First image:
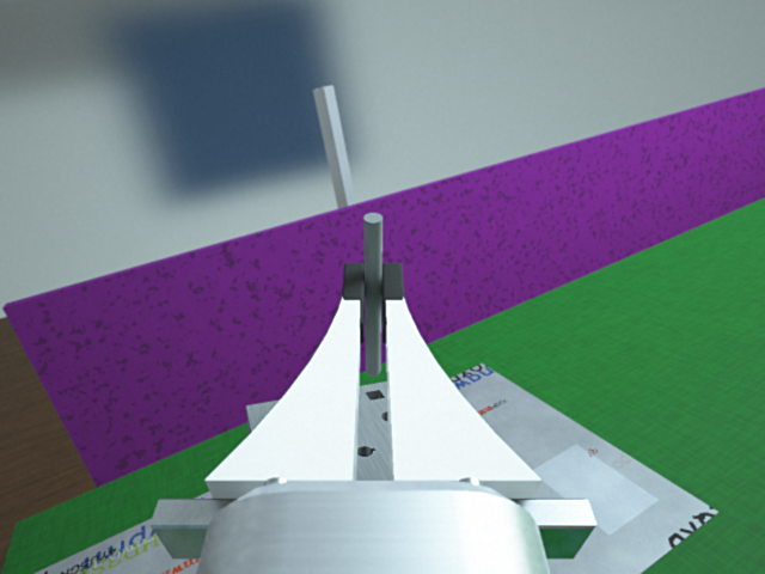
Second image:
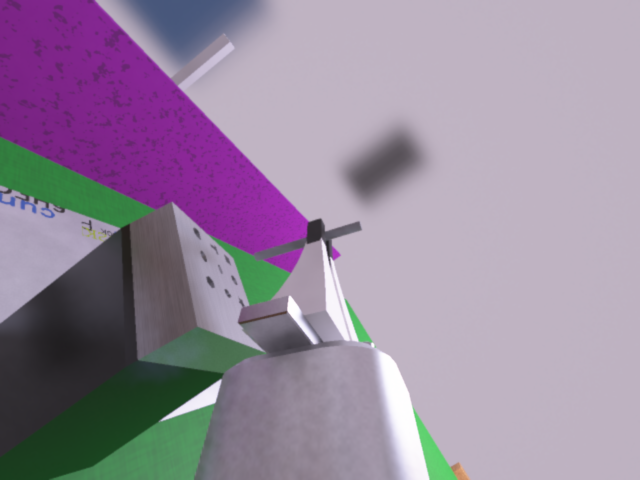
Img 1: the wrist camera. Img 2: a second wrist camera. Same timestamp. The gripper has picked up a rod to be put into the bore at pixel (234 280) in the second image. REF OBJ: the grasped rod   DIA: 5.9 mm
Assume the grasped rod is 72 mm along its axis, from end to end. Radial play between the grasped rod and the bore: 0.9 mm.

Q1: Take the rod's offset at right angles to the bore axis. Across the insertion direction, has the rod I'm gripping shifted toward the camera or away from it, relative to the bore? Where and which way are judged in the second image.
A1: It has shifted toward the camera.
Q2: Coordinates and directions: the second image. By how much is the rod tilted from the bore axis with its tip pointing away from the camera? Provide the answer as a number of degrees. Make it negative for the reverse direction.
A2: 19
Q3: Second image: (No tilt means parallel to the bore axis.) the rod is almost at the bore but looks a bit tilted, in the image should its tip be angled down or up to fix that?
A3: its tip should be angled down.
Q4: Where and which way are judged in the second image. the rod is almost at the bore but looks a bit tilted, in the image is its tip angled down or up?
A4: its tip is angled up.
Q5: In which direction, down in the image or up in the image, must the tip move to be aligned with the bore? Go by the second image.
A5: down
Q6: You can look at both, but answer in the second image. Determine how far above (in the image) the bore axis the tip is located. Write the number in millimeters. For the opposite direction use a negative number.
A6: 6.4
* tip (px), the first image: [373, 370]
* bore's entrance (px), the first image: [390, 416]
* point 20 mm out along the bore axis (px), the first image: [391, 374]
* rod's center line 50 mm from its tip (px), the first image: [373, 274]
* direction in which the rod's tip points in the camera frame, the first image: [0.00, 0.77, 0.64]
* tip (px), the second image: [256, 257]
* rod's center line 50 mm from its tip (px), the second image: [326, 235]
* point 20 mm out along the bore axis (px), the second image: [260, 265]
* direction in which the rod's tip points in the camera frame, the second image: [-0.93, 0.28, 0.23]
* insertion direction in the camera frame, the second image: [-0.87, 0.48, -0.08]
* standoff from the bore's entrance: 21.2 mm
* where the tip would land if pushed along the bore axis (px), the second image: [228, 272]
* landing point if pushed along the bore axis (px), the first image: [372, 415]
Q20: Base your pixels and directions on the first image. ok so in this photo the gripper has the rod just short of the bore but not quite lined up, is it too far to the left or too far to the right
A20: too far to the left
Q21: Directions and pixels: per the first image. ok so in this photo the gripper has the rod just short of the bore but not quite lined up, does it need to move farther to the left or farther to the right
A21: farther to the right
